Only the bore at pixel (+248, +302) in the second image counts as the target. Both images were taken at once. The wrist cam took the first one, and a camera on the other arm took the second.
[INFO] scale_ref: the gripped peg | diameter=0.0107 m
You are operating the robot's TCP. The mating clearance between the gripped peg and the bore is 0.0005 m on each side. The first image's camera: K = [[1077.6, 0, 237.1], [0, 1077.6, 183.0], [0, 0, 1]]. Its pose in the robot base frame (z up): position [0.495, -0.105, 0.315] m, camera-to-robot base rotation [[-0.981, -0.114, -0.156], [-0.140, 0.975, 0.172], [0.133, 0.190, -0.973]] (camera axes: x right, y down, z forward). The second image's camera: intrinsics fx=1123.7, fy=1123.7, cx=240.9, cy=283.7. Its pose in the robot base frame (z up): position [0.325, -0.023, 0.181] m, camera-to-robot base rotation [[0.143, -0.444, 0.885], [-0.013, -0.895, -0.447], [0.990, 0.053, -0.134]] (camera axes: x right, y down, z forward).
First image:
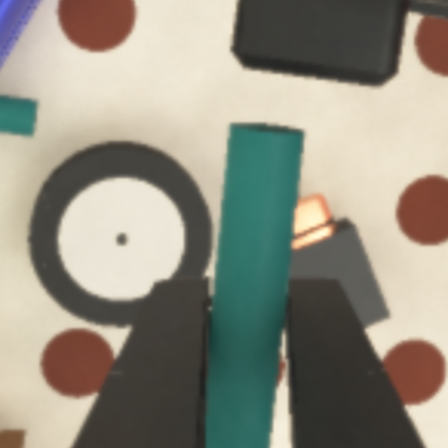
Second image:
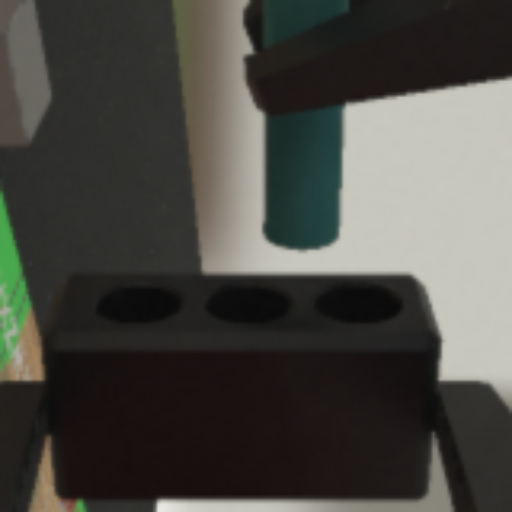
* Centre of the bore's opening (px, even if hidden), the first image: [304, 68]
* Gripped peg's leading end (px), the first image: [267, 127]
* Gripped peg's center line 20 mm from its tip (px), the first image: [252, 266]
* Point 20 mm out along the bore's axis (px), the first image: [284, 202]
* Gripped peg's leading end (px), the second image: [301, 233]
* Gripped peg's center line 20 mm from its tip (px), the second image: [304, 96]
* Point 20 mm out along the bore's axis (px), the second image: [248, 167]
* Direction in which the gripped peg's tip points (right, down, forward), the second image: [0.01, 0.87, 0.48]
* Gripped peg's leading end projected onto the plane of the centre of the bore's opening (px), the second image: [300, 287]
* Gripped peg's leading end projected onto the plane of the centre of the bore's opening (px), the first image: [276, 66]
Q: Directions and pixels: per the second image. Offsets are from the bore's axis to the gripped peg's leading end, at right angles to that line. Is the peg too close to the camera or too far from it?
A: Too far
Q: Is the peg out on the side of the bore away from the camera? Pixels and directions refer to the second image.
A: Yes
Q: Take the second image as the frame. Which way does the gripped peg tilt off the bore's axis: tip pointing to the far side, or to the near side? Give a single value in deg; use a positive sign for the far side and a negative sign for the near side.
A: 2
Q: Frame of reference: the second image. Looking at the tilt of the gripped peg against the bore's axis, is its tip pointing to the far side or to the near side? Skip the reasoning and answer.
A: Far side
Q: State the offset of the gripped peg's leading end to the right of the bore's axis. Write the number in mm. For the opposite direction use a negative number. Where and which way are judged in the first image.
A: -4
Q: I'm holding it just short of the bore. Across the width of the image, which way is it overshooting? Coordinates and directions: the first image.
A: To the left.
